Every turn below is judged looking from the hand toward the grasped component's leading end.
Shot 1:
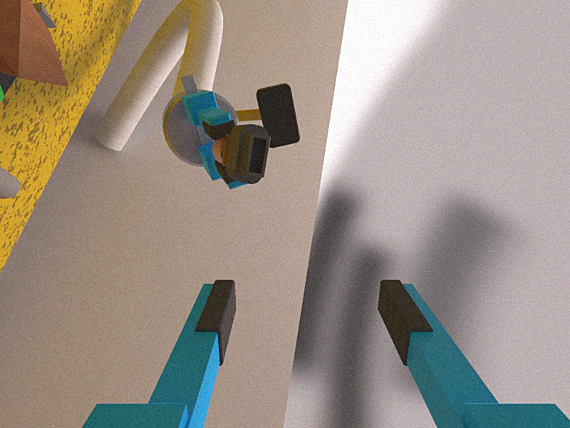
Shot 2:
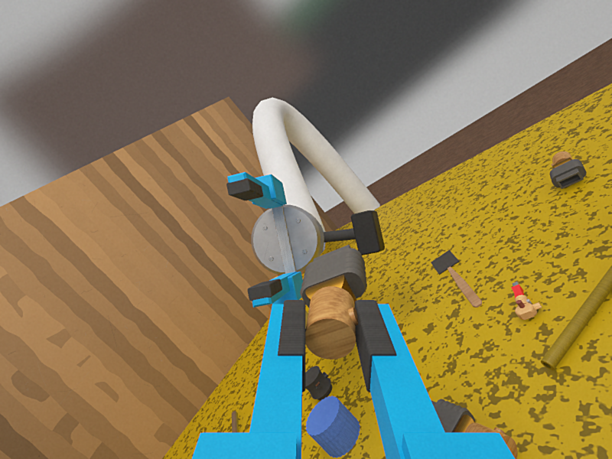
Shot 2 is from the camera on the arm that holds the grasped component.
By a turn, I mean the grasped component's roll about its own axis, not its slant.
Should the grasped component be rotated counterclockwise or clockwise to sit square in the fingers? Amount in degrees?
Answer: Clockwise, 27°

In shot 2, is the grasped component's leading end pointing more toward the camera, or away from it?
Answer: Away

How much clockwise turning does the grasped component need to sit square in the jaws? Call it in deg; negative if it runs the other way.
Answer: 27
